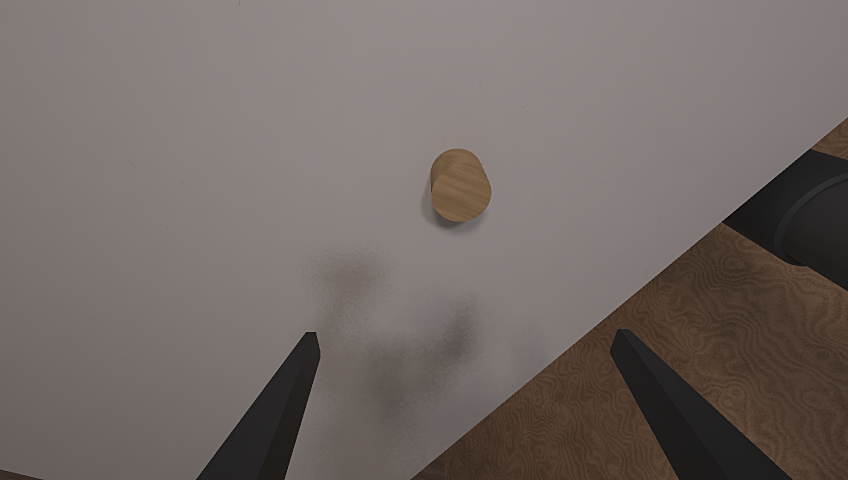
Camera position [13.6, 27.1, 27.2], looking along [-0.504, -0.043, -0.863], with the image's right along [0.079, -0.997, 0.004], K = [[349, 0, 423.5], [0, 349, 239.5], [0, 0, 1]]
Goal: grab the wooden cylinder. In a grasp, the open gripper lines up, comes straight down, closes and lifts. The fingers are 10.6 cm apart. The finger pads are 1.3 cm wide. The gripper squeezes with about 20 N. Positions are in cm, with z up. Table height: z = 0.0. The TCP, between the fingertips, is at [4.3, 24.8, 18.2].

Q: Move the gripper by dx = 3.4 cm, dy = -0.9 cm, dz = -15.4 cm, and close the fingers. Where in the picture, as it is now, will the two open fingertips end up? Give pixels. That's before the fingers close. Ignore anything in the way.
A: [385, 139] and [539, 137]

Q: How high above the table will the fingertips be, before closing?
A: 2.8 cm

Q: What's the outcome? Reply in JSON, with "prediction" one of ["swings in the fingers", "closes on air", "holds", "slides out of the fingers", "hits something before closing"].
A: {"prediction": "closes on air"}
